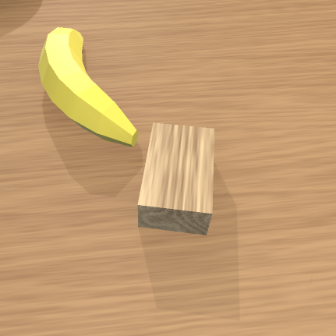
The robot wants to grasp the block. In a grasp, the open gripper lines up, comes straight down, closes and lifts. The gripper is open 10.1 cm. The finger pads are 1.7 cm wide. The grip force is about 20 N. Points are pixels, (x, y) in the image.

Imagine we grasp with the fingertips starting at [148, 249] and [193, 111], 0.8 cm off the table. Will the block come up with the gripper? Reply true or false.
true
